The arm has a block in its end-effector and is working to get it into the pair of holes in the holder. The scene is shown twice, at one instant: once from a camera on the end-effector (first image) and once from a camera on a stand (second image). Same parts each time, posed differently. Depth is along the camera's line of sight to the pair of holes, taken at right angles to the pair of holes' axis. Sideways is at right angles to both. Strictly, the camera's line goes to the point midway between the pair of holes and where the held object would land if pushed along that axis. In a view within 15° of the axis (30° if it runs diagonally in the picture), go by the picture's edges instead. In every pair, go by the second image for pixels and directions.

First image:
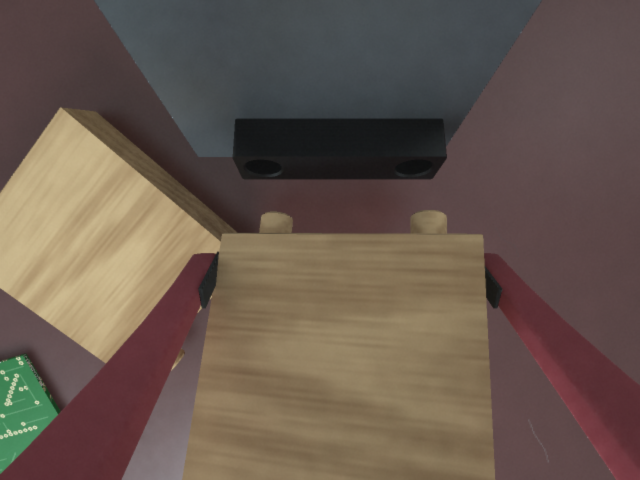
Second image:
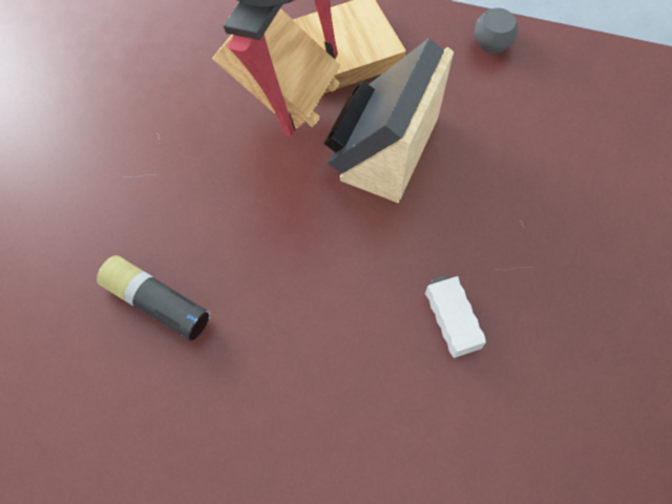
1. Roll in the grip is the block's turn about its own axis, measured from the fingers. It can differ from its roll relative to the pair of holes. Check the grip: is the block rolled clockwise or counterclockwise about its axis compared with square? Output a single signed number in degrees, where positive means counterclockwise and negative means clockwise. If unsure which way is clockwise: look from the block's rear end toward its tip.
13
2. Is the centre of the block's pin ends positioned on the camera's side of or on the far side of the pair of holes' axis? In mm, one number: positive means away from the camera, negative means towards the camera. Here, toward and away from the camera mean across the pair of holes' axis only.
0
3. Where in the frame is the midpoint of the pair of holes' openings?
(343, 111)
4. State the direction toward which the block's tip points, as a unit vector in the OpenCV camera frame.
[0.73, 0.60, 0.31]
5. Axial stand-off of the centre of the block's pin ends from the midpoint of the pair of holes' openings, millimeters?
12 mm

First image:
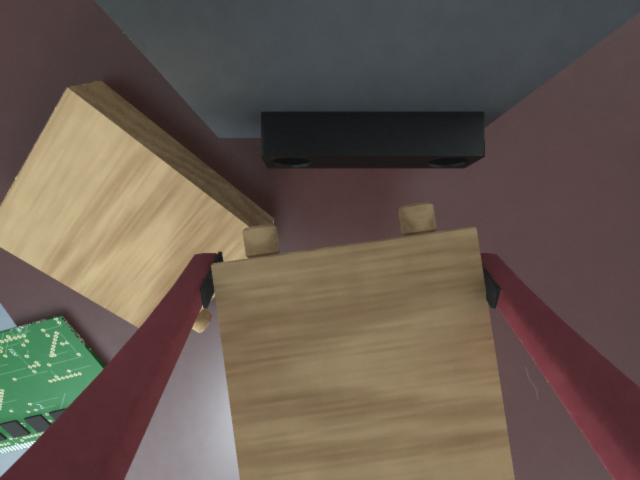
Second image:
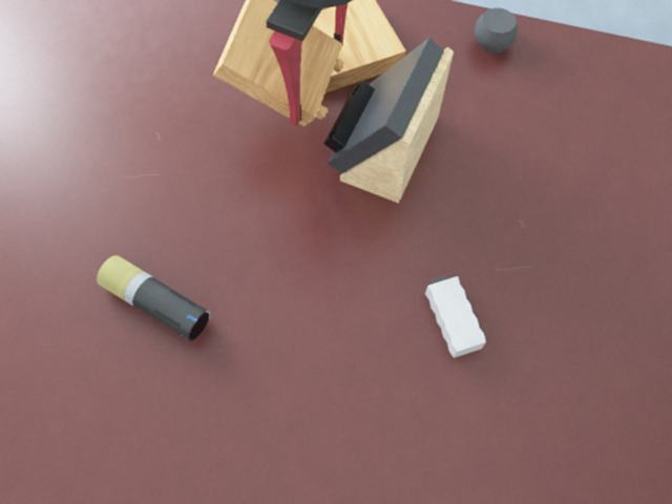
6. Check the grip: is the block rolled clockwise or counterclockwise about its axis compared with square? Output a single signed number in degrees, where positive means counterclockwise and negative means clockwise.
0
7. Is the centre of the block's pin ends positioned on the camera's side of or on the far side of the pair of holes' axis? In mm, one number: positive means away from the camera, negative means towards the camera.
4
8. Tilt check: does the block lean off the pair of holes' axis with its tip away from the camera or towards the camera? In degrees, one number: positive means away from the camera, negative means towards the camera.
5
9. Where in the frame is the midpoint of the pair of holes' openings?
(343, 111)
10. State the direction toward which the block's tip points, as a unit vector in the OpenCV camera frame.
[0.84, 0.41, 0.36]
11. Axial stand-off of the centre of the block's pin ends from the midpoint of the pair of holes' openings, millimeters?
13 mm

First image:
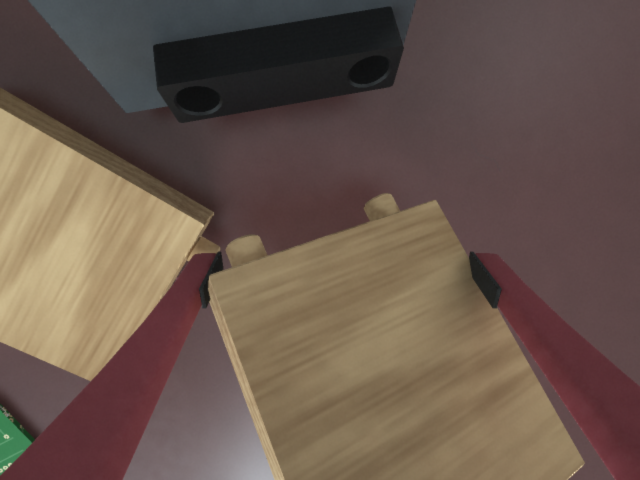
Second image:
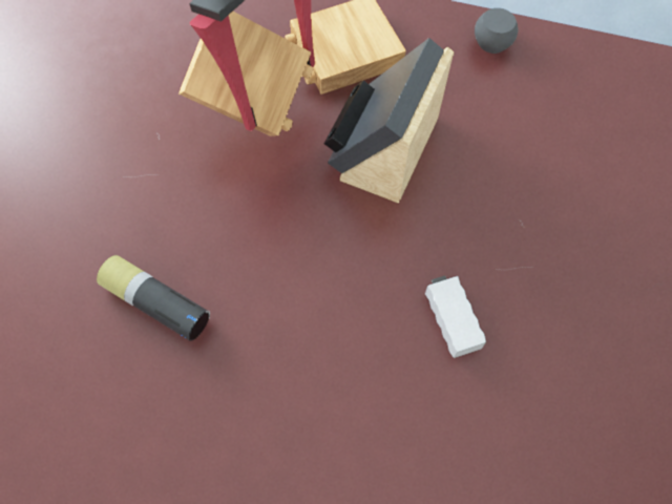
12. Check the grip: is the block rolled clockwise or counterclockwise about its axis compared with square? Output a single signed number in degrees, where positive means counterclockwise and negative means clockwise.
-18
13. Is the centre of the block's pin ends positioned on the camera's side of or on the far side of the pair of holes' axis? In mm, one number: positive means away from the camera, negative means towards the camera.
14
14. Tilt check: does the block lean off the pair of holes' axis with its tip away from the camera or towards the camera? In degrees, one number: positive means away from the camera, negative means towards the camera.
8
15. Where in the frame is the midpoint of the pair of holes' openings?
(343, 111)
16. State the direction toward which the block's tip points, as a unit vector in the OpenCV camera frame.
[0.85, 0.34, 0.41]
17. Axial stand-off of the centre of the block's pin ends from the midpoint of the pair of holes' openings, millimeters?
26 mm

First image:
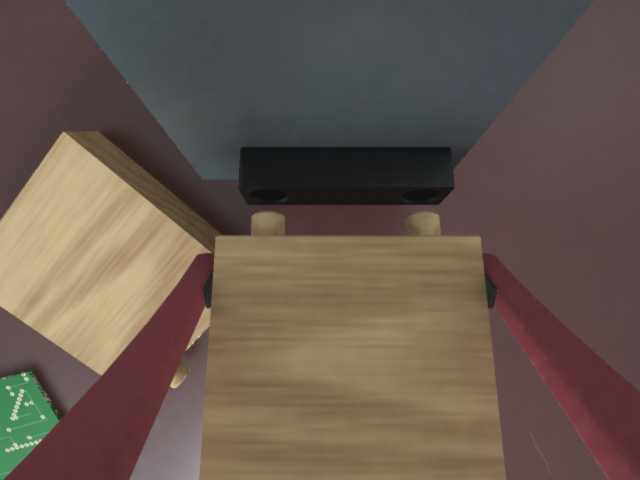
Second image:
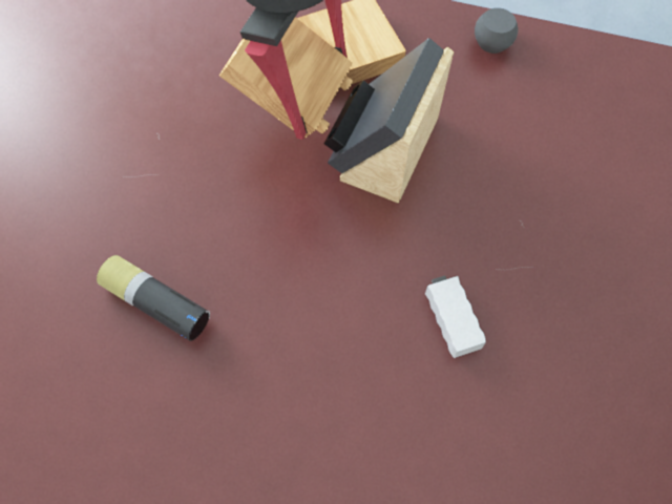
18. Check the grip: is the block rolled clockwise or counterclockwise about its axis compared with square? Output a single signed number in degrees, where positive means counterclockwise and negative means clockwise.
0
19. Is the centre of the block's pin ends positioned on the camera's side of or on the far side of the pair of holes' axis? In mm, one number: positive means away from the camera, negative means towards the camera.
0
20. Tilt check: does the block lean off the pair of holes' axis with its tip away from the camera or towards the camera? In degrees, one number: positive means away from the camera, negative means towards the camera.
0
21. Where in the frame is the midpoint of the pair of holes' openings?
(343, 111)
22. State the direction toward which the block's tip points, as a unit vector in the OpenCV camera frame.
[0.78, 0.54, 0.31]
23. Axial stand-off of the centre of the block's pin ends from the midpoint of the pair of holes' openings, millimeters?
5 mm
